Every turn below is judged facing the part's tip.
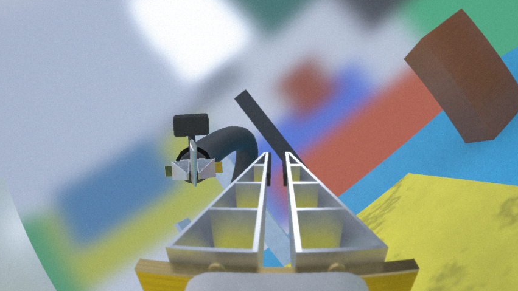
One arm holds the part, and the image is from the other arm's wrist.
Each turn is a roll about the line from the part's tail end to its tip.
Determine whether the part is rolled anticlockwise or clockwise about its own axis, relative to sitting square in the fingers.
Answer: Anticlockwise
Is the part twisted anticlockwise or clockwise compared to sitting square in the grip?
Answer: Anticlockwise
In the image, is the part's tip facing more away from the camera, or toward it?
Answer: Toward
